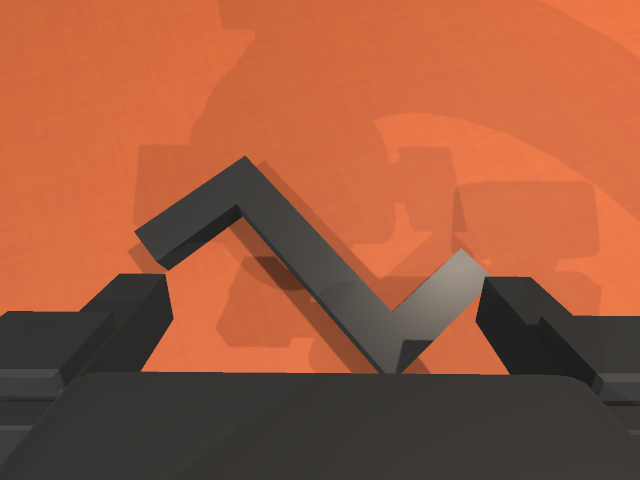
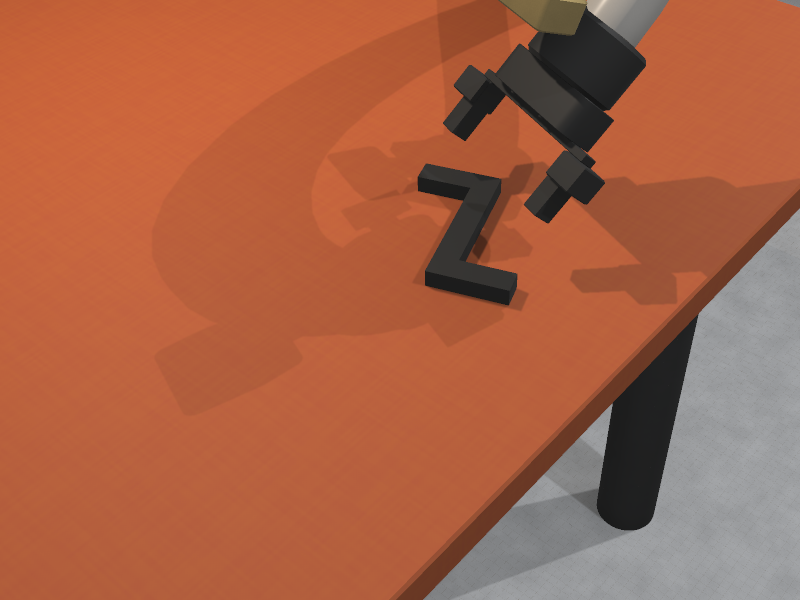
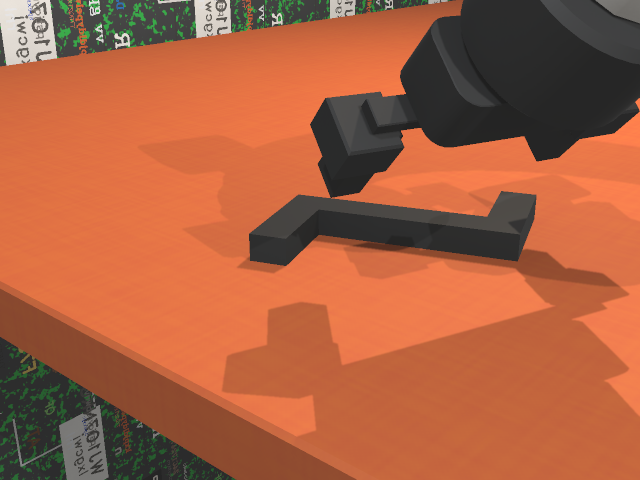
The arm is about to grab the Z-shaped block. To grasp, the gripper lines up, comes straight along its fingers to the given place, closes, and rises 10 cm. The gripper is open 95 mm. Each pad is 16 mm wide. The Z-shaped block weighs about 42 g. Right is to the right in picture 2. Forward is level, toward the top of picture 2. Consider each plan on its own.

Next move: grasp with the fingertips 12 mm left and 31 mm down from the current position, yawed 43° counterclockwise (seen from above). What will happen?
It's held firmly, and lifts cleanly.

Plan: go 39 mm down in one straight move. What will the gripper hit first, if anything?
The Z-shaped block

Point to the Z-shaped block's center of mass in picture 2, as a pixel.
[464, 229]

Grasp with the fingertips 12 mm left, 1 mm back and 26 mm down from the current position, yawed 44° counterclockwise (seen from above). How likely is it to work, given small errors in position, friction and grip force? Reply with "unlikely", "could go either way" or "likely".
unlikely

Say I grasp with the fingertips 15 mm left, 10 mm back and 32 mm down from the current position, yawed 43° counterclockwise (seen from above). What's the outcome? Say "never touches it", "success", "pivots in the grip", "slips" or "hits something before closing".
success

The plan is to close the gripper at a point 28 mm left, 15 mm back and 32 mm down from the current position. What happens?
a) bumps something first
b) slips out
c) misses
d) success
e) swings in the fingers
a

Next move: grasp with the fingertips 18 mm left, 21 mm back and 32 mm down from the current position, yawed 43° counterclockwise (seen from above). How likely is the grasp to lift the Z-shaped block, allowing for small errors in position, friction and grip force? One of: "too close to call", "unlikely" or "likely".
likely

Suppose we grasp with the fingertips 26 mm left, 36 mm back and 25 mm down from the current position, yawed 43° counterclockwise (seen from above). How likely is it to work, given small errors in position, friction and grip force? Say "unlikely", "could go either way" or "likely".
could go either way

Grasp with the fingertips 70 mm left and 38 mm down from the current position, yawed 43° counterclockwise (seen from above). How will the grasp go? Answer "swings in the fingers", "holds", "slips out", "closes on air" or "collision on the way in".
collision on the way in

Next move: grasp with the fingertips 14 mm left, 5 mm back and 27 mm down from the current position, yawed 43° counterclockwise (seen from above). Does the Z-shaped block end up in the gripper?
Yes.
